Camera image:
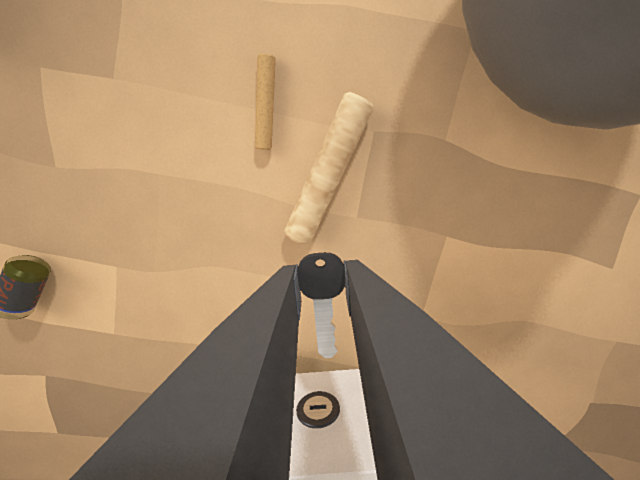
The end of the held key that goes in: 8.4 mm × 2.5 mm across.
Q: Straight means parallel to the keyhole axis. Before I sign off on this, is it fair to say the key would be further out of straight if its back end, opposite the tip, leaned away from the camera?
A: Yes
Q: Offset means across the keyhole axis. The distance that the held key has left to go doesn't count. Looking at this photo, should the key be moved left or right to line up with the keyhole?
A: It should be moved left.
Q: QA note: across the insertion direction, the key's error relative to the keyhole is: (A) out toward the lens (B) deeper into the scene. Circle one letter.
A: A
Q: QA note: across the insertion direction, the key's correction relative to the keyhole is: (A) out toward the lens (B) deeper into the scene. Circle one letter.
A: B
